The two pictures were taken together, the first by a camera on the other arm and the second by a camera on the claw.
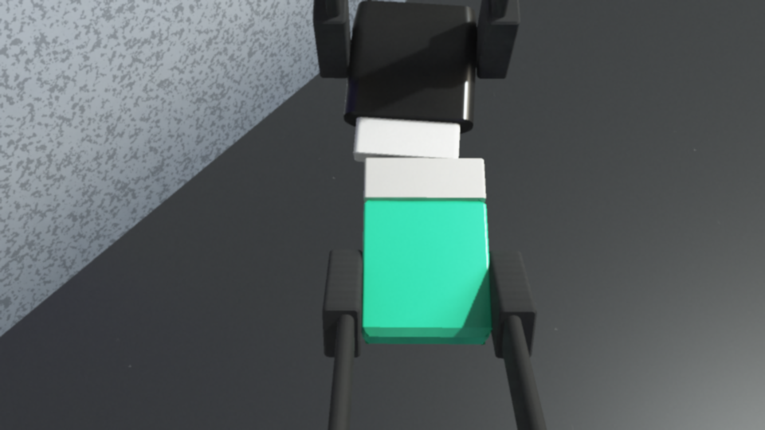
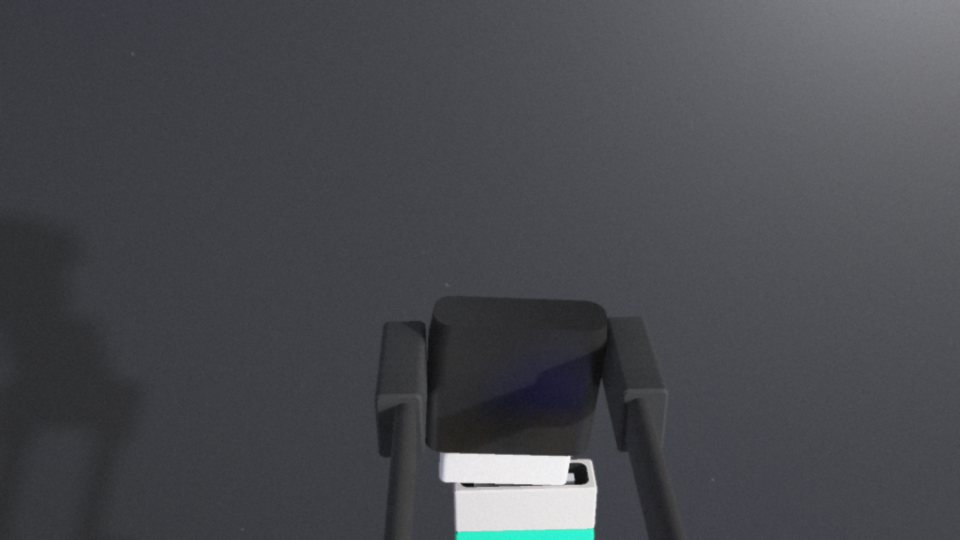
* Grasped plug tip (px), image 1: (405, 160)
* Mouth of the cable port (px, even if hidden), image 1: (423, 166)
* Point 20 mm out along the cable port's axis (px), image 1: (422, 100)
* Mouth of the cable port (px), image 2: (524, 474)
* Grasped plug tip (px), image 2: (502, 472)
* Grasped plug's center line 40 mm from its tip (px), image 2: (519, 327)
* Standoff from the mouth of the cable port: 1.4 mm
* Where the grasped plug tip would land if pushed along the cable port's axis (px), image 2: (502, 477)
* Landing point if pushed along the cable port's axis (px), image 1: (405, 165)
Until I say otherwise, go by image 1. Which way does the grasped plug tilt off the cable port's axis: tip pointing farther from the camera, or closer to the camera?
Farther
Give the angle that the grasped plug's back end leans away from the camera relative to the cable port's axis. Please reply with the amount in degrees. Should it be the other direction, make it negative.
-7.0
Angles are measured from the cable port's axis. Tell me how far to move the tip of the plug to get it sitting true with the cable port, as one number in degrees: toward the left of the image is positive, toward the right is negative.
-4.2°
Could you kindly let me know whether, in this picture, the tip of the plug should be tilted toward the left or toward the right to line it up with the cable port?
The tip should be tilted toward the right.
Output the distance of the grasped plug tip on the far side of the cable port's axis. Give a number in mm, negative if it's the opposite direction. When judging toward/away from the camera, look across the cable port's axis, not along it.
-0.8
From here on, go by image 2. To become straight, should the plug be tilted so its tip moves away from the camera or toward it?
It should be tilted so its tip moves toward the camera.
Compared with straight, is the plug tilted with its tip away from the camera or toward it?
It's tilted with its tip away from the camera.
